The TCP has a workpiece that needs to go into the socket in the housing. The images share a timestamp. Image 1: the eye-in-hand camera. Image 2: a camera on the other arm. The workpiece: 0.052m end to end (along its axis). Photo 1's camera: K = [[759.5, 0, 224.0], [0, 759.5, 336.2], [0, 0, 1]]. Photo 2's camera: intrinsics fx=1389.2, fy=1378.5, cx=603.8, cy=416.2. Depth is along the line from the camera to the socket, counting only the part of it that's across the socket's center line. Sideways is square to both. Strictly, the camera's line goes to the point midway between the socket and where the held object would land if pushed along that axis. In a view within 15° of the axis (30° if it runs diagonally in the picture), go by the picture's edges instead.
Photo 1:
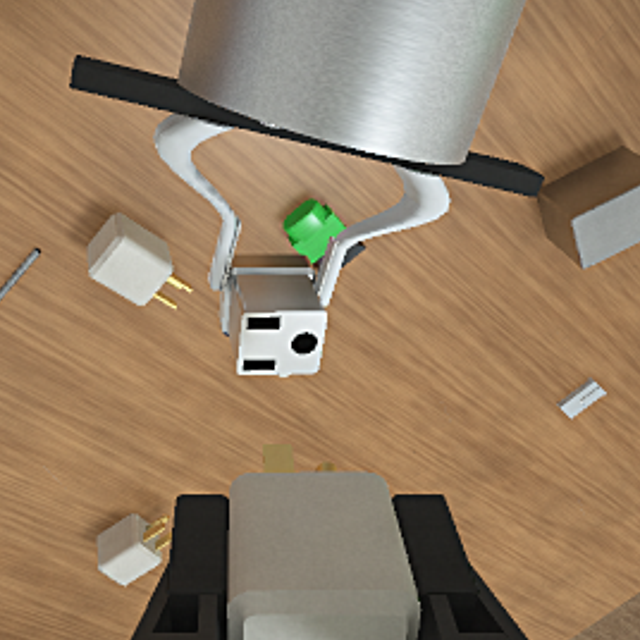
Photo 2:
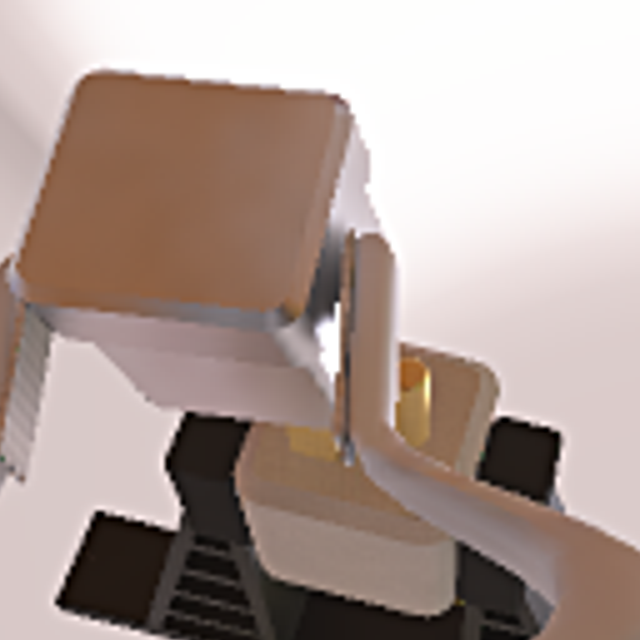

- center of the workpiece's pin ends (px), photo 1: (299, 469)
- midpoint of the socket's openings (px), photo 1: (281, 344)
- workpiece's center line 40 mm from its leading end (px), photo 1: (315, 609)
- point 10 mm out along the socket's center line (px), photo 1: (289, 367)
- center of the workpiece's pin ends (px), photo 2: (363, 361)
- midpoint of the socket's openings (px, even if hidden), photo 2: (275, 330)
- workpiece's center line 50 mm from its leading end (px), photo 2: (378, 513)
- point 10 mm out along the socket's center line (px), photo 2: (302, 370)
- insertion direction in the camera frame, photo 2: [-0.06, -0.35, -0.93]
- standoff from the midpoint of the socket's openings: 0.0331 m
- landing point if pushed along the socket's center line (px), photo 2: (291, 232)
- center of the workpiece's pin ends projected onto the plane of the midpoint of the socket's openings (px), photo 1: (273, 378)

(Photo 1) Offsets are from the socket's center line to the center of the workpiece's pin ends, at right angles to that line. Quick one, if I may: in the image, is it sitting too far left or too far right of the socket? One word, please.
left

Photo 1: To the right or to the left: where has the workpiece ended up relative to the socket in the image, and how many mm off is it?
To the left, 4.6 mm

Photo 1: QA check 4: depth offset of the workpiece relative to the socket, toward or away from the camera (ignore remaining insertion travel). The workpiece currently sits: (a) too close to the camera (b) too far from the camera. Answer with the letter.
b

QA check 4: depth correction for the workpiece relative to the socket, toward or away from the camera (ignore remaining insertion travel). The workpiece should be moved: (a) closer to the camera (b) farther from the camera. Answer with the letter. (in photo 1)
a

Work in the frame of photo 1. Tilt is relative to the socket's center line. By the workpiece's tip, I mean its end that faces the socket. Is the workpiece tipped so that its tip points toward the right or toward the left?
Its tip points toward the right.

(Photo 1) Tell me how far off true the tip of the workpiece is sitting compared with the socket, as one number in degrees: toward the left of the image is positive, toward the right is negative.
-5.7°

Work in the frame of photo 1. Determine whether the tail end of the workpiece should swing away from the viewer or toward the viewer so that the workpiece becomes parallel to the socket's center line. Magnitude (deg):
away, 9.2°

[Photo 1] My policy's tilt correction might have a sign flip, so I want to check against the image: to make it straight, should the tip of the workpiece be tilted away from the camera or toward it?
The tip should be tilted toward the camera.

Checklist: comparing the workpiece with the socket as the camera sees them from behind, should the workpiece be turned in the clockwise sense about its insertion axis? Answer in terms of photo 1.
Yes

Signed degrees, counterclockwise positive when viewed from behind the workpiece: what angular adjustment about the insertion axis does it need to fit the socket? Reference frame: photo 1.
-4.3

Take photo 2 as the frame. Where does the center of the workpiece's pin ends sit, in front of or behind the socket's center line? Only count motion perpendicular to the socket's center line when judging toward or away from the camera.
behind

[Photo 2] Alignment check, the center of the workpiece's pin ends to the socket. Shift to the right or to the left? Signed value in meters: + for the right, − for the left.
-0.0063

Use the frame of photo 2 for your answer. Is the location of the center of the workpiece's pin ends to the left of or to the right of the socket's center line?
right
